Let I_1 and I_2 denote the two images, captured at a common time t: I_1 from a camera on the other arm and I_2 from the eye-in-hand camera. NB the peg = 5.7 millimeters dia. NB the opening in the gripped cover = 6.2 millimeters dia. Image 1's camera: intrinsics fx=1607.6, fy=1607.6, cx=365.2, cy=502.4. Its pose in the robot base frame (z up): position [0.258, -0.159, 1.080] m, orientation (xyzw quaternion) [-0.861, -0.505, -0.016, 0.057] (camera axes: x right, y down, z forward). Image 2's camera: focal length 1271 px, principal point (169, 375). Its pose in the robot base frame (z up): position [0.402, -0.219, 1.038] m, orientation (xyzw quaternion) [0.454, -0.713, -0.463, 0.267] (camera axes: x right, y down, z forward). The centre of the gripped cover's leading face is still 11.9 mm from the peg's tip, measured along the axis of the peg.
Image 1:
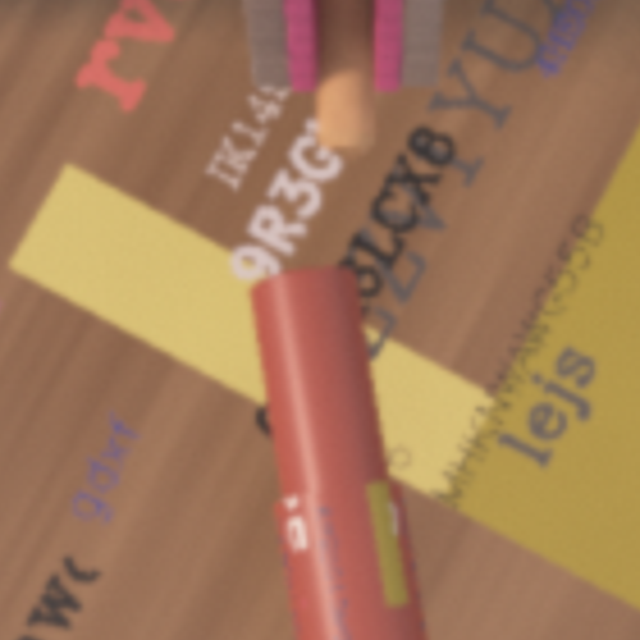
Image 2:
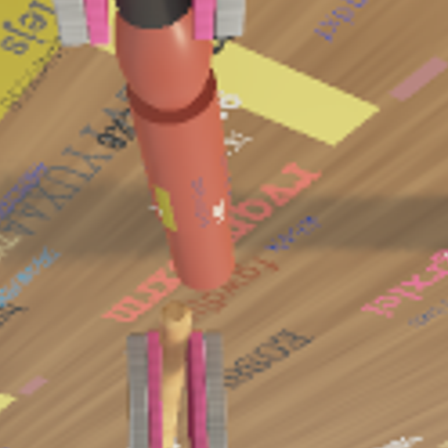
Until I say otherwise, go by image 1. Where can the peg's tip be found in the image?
(346, 151)
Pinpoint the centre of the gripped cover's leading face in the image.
(301, 280)
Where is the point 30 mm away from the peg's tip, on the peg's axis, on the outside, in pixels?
(348, 458)
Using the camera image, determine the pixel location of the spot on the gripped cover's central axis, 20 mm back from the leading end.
(335, 481)
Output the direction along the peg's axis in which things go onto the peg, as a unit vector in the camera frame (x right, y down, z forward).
[-0.01, -0.99, 0.13]
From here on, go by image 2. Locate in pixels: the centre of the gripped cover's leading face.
(204, 264)
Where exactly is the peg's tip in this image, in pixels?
(176, 312)
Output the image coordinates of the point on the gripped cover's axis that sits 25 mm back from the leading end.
(189, 186)
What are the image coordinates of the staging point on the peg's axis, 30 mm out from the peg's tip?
(185, 231)
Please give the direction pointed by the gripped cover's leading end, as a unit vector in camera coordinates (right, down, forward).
[0.11, 0.41, 0.91]
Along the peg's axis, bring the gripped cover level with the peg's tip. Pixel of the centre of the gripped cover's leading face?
(199, 295)
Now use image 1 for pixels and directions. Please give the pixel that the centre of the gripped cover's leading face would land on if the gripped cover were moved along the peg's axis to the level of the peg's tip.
(301, 163)
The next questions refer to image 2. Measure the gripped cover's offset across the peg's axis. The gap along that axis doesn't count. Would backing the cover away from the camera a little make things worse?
Yes
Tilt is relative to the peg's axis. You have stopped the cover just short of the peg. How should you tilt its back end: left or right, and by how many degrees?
Right, 9°
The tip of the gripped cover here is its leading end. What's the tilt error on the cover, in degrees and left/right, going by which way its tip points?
9° right
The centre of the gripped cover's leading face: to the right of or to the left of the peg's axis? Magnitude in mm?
3.8 mm right
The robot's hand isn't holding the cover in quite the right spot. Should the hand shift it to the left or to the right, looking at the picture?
It should shift it to the left.
